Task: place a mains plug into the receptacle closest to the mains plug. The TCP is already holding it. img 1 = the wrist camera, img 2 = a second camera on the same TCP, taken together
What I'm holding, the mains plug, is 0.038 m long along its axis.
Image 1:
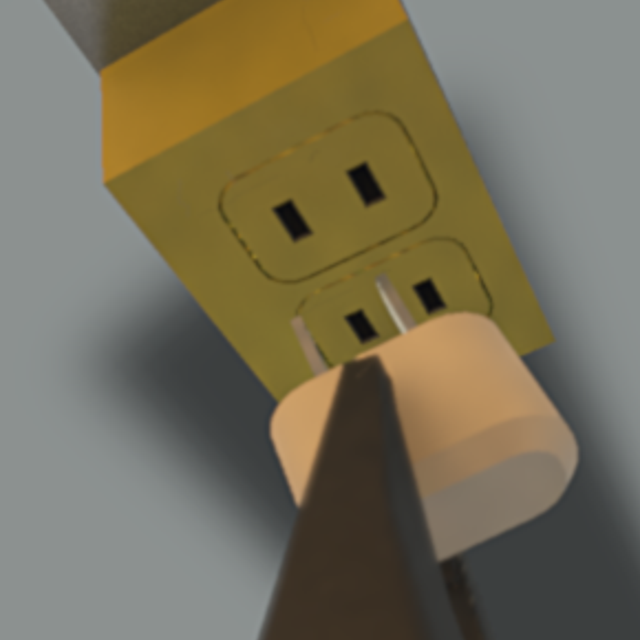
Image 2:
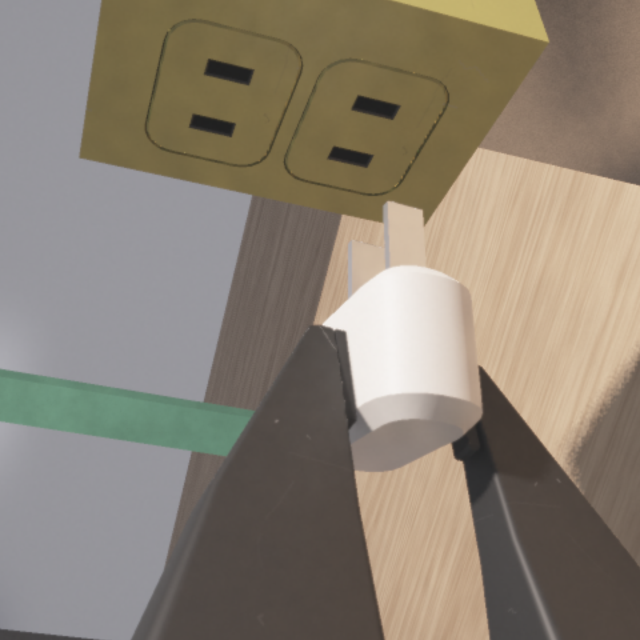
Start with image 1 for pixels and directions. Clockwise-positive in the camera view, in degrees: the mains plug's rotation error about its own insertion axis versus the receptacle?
5.0°

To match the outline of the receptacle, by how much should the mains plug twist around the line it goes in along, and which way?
Anticlockwise, 5.0°.

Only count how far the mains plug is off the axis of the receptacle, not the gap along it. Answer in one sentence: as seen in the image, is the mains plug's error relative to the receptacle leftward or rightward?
Its error is leftward.

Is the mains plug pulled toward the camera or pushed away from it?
pulled

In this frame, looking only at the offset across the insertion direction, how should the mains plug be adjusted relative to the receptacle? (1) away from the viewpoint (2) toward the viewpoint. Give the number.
1

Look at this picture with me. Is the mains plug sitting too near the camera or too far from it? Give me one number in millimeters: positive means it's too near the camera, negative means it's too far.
+0.9 mm

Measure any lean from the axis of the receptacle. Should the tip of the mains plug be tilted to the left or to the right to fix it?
The tip should be tilted to the right.

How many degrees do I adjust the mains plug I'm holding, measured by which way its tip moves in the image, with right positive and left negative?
8.5°

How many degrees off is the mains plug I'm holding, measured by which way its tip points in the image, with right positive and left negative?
-8.5°

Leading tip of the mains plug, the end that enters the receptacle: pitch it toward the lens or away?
Toward the lens

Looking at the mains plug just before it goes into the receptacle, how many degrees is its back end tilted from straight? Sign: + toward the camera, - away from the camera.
+2.9°

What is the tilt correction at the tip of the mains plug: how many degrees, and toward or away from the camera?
2.9° toward the camera
